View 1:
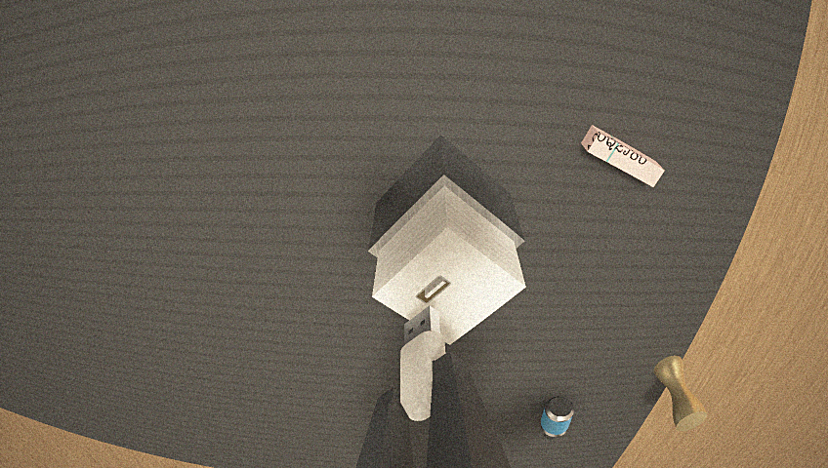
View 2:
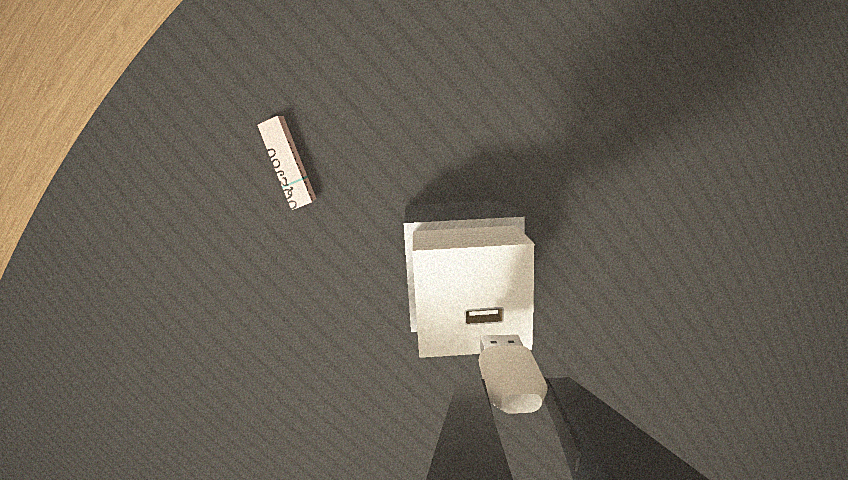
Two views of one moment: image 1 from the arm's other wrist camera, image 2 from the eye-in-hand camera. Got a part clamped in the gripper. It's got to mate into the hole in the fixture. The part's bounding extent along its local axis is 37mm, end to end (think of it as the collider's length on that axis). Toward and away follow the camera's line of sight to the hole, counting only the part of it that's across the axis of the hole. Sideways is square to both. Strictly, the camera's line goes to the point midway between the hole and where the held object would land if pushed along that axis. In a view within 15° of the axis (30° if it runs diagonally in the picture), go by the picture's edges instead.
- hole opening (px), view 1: [433, 290]
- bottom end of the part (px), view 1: [421, 317]
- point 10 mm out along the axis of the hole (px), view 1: [433, 309]
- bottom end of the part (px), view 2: [499, 341]
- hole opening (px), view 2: [484, 316]
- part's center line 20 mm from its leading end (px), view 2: [509, 370]
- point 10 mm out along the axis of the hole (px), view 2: [488, 328]
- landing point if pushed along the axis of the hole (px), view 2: [492, 323]
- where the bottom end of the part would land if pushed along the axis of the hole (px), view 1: [421, 290]
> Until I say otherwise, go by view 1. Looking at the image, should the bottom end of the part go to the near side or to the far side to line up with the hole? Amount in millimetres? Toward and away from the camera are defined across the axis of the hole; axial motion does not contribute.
0 mm
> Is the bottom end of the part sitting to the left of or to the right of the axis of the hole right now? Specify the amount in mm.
4 mm left
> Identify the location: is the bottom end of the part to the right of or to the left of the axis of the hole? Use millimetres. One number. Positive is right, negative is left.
-4
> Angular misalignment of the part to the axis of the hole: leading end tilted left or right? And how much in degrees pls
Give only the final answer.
2° left
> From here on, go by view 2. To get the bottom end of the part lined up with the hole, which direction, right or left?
left
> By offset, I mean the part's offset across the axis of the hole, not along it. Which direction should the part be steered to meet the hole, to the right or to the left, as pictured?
It should be steered to the left.
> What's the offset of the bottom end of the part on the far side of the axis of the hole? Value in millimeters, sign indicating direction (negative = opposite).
4
